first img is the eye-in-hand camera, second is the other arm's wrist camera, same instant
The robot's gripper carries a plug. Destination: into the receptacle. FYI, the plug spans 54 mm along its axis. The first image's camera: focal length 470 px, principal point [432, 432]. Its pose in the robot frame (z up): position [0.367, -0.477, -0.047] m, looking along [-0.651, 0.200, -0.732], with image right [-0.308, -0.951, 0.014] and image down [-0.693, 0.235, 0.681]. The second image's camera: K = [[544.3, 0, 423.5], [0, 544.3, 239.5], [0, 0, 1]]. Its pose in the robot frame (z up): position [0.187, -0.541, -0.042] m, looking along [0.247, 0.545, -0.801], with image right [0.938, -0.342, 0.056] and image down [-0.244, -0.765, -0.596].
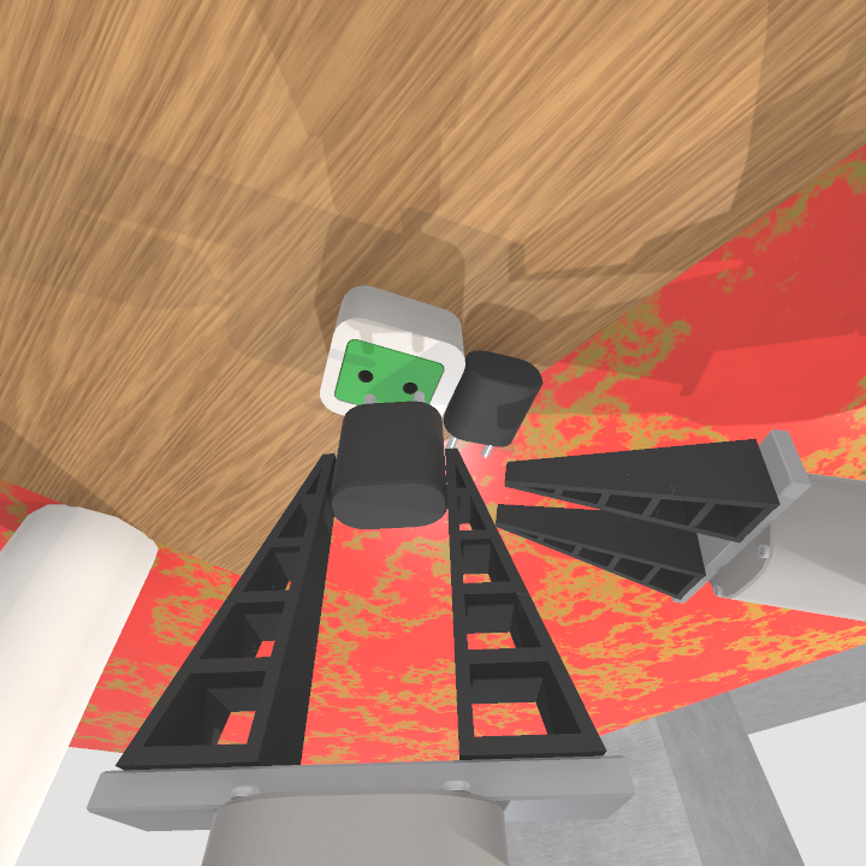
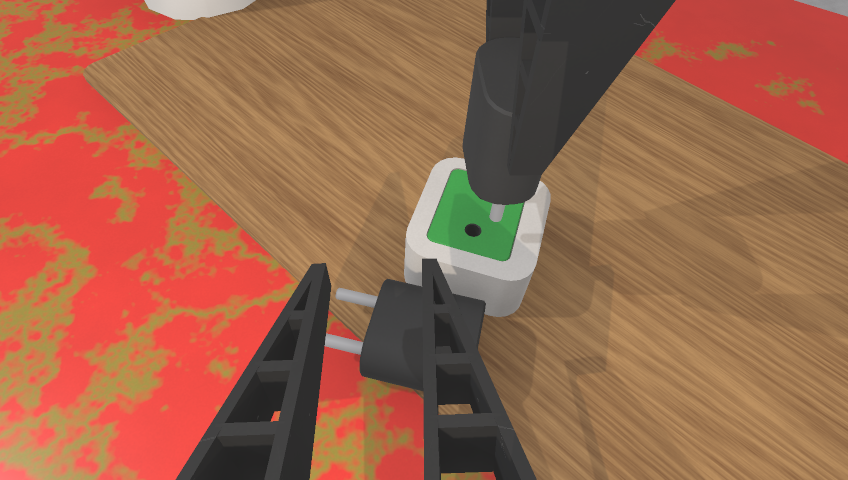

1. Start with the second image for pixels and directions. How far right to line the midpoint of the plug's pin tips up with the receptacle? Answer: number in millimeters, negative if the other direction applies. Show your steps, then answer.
Leading end at [491, 197], receptacle at [479, 211]
Gap along the axis ≈ 12.2 mm
Pushed straight in, it lands at [486, 218]
Its miss has a component of 8.5 px right
Scale that way ≈ 2.62 px/mm
Offset = 8.5 / 2.62 = 3.2 mm
Answer: -3.2
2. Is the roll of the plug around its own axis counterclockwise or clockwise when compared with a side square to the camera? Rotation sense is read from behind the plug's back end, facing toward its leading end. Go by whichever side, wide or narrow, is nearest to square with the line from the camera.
counterclockwise
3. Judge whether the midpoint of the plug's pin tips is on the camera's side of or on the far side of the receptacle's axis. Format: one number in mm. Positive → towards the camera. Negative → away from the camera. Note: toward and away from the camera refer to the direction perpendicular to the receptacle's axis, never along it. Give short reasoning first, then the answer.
The second image: leading end at [491, 197], receptacle at [479, 211]
The first image: leading end at [394, 396], receptacle at [388, 382]
Let g be the gap along the axis, d the offset away from the second image's camera, and s the offset to the right in the second image
s ≈ 3.3 mm
In the second image it looks 5.9 mm out along the axis: 0.65 g + 0.76 d - 0.01 s = 5.9
In the first image it looks 3.0 mm across the axis (right is positive): -0.99 d + 0.13 s = 3.0
Solving: g = 12.2 mm, d = -2.6 mm
Answer: 2.6
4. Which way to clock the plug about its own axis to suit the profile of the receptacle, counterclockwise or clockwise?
clockwise
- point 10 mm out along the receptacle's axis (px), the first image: [386, 397]
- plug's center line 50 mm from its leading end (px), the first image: [389, 497]
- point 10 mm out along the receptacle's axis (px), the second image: [482, 194]
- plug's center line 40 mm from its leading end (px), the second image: [511, 112]
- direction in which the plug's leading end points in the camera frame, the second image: [-0.05, 0.58, 0.81]
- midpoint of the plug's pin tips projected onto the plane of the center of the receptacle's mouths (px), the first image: [396, 377]
